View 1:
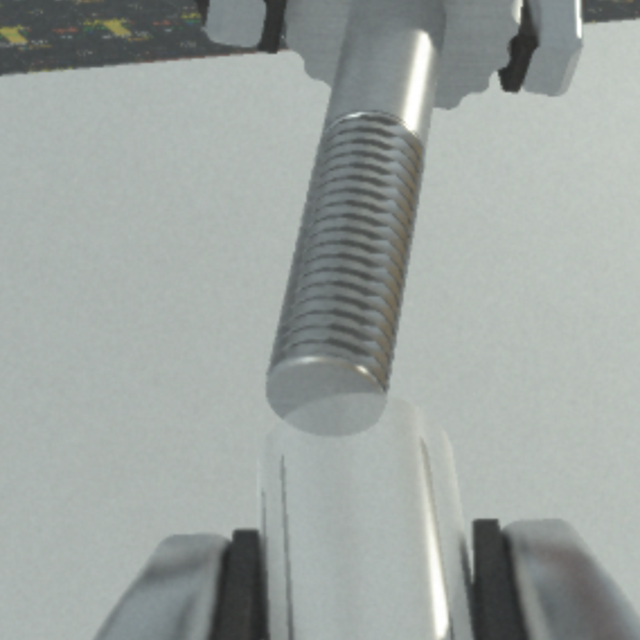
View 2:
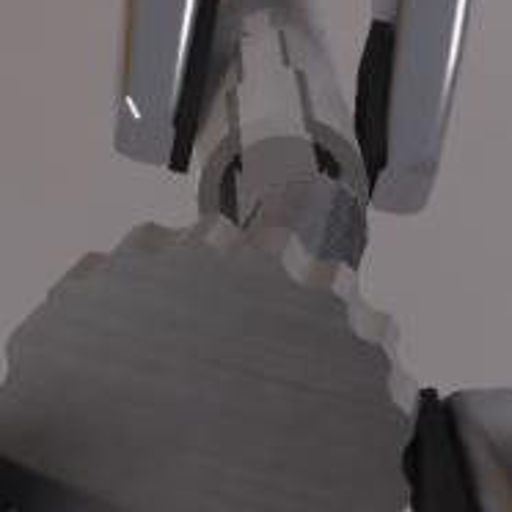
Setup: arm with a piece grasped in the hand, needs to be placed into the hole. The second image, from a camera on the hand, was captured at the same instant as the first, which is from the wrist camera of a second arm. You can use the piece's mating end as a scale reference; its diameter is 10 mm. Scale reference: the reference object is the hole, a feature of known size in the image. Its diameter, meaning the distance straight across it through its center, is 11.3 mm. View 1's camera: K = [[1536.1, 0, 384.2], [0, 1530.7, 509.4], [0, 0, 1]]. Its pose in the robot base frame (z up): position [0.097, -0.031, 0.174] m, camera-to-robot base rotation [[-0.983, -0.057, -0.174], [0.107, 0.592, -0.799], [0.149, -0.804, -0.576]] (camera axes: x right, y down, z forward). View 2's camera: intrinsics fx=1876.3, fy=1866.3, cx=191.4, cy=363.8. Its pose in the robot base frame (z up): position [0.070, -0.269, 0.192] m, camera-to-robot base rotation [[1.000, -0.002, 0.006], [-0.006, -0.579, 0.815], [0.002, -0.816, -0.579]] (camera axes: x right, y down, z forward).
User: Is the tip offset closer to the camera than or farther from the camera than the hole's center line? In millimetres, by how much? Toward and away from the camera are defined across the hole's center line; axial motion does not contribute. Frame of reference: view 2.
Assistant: Farther, 1 mm
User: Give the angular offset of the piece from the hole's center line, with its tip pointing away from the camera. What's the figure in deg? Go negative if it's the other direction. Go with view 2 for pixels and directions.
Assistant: 9.9
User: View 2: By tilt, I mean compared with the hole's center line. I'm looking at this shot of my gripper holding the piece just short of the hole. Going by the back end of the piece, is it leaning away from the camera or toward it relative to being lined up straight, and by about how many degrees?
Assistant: Toward the camera, 9.9°
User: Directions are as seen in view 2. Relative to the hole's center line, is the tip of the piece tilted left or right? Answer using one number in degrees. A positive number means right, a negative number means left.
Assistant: 8.6
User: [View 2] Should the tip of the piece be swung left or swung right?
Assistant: It should be swung left.
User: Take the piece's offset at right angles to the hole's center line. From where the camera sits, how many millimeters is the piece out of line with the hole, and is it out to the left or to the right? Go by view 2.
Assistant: 2 mm, to the right
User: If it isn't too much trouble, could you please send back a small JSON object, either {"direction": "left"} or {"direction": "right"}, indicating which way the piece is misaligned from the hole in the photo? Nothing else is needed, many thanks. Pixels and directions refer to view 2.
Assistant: {"direction": "right"}
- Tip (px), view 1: [324, 400]
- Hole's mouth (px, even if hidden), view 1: [354, 465]
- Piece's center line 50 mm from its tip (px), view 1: [397, 20]
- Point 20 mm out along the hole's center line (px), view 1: [339, 299]
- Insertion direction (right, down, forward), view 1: [0.08, 0.73, -0.68]
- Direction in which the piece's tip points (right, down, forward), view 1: [-0.12, 0.80, -0.59]
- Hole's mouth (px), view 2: [283, 197]
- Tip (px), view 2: [310, 229]
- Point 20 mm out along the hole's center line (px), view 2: [296, 284]
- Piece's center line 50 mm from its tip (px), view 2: [215, 413]
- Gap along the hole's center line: 7 mm
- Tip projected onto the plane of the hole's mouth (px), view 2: [305, 199]
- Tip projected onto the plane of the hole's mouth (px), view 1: [329, 465]
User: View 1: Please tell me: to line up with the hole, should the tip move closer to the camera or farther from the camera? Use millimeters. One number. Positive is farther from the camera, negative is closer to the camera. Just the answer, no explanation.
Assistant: 0
